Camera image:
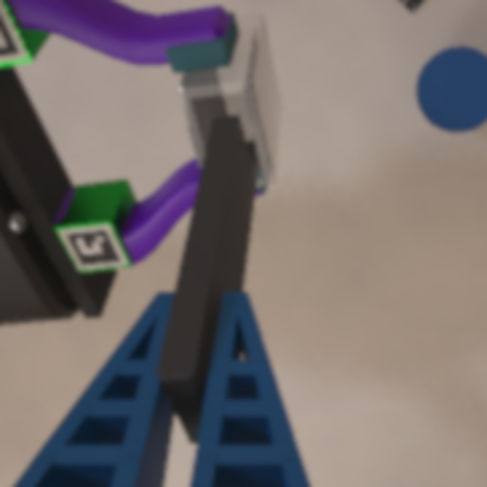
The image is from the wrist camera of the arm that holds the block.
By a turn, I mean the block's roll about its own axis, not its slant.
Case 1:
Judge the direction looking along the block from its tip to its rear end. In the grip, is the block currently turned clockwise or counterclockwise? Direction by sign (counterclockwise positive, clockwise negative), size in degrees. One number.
-9
